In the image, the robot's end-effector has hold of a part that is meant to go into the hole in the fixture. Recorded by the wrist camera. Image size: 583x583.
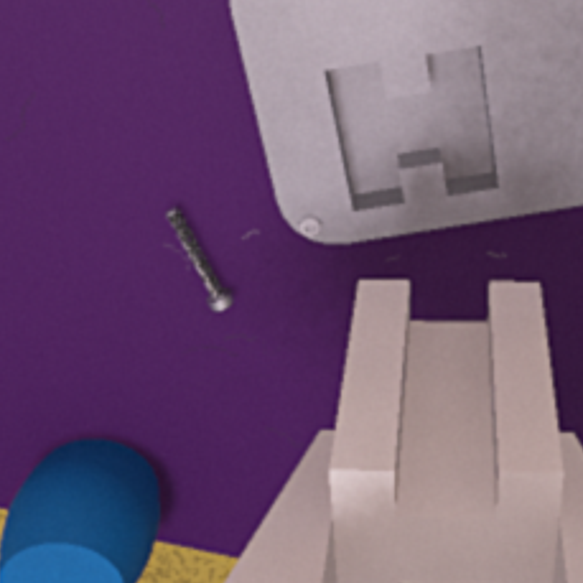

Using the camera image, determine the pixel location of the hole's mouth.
(414, 131)
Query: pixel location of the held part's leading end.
(448, 352)
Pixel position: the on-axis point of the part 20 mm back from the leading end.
(447, 441)
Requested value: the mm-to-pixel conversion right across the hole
5.0
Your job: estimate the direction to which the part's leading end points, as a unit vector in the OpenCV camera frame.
[0.00, -0.51, 0.86]
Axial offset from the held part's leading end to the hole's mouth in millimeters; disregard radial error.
54.6 mm
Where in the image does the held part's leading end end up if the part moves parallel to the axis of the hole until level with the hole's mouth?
(426, 206)
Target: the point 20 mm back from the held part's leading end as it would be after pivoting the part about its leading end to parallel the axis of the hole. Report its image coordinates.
(459, 432)
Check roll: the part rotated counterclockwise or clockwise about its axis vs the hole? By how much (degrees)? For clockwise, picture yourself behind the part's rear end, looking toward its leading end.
8° clockwise
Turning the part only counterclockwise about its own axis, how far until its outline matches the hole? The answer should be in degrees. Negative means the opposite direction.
8
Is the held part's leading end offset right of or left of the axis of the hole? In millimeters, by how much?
0.3 mm right
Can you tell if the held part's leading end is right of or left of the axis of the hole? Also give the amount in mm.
0.3 mm right
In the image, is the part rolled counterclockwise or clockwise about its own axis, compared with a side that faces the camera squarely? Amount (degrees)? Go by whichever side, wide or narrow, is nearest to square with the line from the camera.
0°
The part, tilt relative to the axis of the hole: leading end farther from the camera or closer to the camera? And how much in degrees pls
4° closer
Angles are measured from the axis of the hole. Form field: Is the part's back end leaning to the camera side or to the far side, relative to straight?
The back end leans 4° to the far side.
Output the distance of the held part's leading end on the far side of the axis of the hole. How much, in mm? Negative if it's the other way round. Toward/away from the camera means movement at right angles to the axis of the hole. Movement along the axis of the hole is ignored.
16.7
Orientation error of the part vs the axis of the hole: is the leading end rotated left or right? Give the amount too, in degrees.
6° right
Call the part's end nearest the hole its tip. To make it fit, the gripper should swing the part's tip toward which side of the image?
Left
